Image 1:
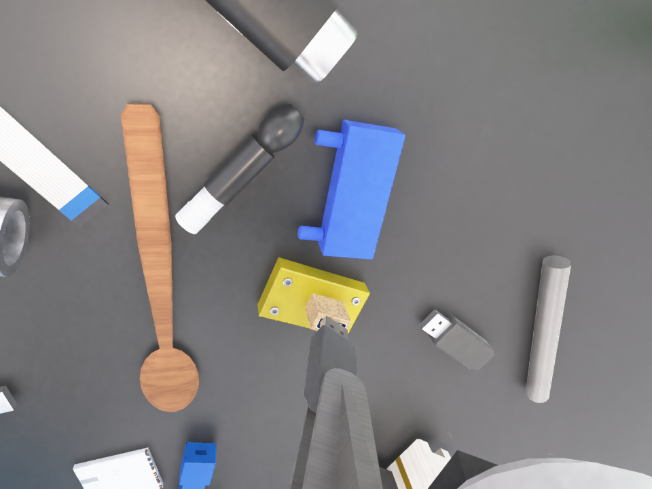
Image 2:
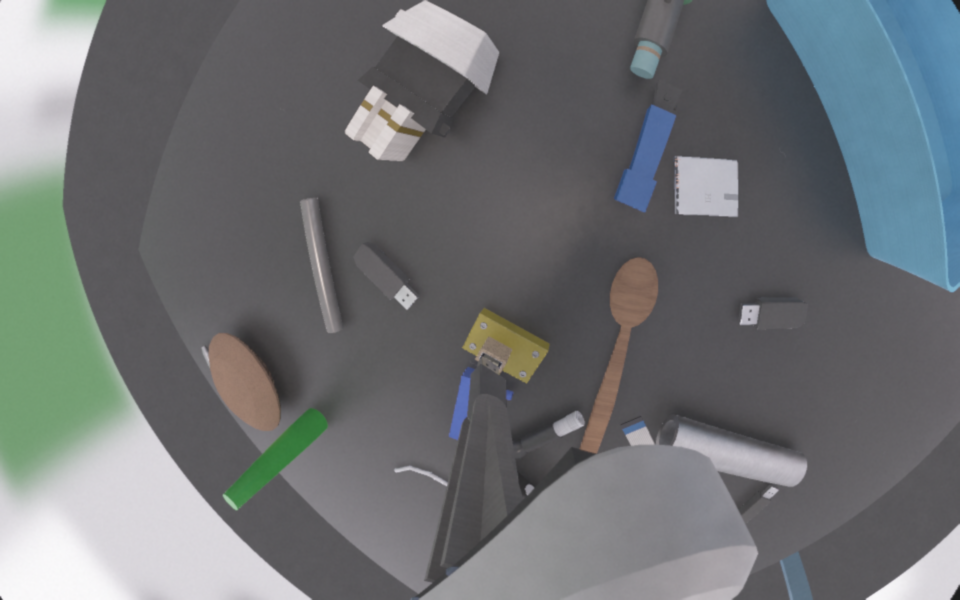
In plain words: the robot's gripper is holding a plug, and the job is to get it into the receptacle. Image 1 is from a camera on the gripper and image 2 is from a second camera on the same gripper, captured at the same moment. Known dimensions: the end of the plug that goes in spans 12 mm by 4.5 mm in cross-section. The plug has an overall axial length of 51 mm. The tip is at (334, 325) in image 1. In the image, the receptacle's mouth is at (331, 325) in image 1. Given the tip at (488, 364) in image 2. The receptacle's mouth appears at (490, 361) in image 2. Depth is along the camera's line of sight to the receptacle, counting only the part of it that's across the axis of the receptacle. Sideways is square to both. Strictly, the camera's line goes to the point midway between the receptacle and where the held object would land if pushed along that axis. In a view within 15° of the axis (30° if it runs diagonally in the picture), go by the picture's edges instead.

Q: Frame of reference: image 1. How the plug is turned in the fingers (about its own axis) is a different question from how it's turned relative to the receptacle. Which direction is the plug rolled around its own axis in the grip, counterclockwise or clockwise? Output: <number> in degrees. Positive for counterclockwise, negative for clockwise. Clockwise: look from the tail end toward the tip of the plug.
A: -14
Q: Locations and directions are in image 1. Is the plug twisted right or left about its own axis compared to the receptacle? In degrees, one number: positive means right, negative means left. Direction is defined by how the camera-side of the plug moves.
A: 13
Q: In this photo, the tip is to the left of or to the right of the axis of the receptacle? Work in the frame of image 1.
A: Right
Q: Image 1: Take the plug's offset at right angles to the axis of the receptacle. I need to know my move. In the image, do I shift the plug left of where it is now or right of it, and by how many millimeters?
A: Left of it, 1.1 mm
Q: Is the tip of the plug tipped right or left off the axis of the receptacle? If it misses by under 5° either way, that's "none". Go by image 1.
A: Right
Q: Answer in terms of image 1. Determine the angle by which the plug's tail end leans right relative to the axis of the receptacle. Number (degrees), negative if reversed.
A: -12
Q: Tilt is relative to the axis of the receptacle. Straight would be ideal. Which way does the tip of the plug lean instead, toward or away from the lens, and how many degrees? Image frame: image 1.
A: Away from the lens, 8°
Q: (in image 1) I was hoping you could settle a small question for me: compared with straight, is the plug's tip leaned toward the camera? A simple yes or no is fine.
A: No
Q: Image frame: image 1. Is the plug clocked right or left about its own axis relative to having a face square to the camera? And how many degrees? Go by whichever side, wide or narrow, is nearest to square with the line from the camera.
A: Right, 35°
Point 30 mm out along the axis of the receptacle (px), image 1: (348, 373)
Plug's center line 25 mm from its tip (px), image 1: (332, 362)
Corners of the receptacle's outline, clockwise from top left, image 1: (320, 318), (346, 324), (341, 333), (316, 327)
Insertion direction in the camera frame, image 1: [-0.20, -0.45, 0.87]
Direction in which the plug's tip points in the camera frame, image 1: [0.04, -0.39, 0.92]
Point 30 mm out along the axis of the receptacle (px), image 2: (475, 389)
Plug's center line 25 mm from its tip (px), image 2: (488, 391)
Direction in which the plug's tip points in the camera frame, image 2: [0.04, -0.39, 0.92]
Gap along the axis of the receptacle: 1.7 mm
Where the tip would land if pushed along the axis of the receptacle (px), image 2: (489, 362)
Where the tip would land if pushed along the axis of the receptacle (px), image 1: (333, 323)
